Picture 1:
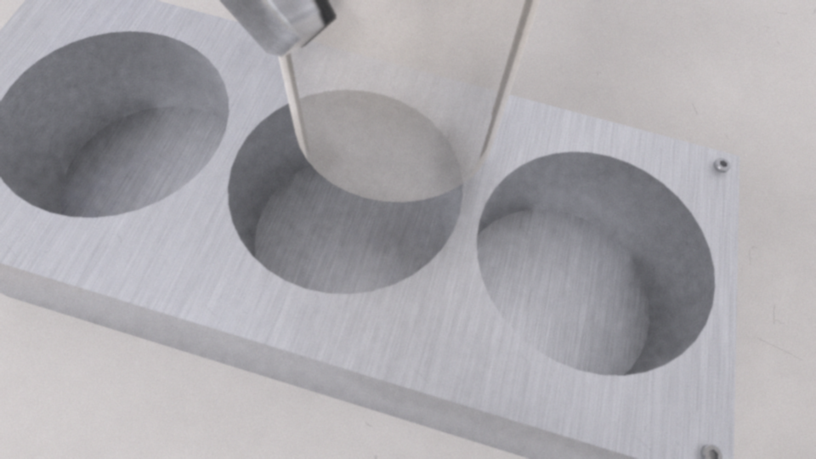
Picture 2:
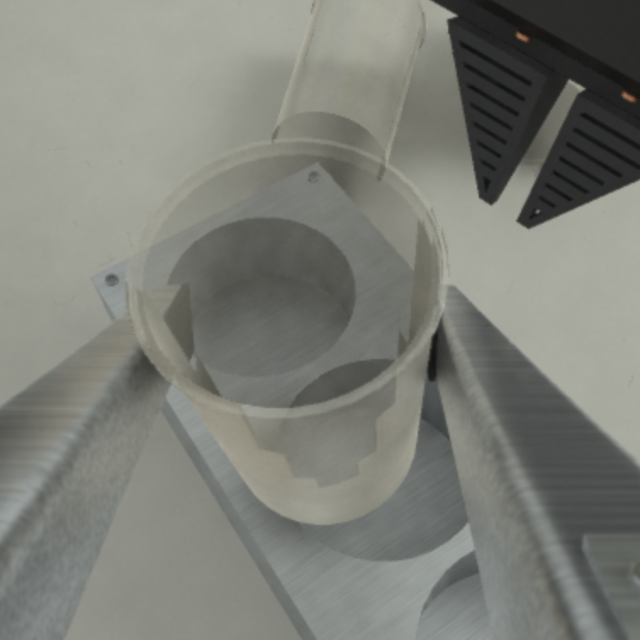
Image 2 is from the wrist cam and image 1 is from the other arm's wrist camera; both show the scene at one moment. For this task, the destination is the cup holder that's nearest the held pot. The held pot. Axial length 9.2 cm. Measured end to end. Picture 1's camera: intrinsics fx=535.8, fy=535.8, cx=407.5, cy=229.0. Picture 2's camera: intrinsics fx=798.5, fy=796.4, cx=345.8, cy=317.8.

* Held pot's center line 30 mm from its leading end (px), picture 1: [400, 20]
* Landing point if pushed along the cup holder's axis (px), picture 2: [326, 453]
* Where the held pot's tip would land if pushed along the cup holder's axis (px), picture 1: [393, 151]
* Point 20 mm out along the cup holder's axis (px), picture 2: [384, 426]
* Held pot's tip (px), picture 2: [324, 432]

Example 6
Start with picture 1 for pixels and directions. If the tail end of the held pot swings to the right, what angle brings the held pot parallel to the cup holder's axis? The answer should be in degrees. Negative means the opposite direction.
0

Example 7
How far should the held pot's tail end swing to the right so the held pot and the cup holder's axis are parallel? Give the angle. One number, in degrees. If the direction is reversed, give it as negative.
0
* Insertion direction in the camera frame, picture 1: [-0.06, 0.42, 0.91]

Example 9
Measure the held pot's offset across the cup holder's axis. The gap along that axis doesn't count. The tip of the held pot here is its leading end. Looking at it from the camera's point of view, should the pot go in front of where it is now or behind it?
front

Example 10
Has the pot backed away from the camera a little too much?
Yes
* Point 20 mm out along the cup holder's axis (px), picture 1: [343, 141]
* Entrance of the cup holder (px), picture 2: [381, 453]

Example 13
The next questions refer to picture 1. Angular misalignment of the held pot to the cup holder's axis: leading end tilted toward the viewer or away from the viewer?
Toward

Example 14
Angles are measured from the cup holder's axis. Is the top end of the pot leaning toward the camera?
No
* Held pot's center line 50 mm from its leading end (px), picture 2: [308, 360]
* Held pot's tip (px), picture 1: [396, 118]
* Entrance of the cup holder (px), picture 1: [347, 182]

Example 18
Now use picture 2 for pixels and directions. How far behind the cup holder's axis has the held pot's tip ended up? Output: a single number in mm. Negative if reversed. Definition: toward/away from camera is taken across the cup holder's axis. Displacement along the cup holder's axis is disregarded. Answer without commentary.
0
